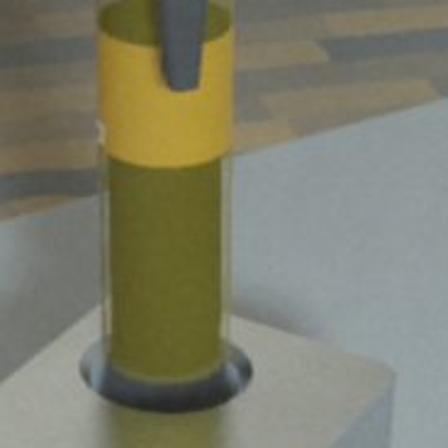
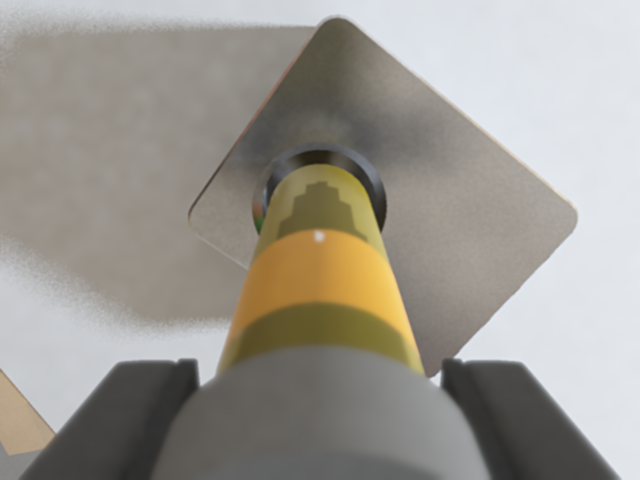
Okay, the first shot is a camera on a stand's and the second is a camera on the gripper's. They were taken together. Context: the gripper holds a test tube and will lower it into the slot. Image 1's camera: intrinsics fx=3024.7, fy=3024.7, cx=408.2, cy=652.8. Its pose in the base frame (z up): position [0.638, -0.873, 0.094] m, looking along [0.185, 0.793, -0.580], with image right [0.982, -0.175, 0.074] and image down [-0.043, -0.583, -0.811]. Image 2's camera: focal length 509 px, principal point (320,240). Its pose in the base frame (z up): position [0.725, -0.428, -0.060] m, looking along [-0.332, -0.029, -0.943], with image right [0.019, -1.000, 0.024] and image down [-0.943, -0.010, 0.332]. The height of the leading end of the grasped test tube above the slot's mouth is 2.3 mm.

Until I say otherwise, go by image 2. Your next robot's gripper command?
It's lined up and straight, so push it straight in.
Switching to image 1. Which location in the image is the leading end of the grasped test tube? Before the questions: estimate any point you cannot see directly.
(166,356)
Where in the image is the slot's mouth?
(166,368)
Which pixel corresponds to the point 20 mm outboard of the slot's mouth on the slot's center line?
(169,263)
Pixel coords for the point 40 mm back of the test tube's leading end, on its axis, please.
(165,138)
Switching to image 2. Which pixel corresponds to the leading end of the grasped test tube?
(320,213)
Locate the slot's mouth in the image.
(319,209)
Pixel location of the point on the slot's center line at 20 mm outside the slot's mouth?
(322,240)
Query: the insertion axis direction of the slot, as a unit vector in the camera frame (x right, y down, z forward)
[-0.02, -0.33, 0.94]
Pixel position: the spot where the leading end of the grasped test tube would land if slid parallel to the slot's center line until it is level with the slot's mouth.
(319,210)
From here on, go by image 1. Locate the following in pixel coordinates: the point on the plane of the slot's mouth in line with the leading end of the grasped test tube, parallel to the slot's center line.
(165,368)
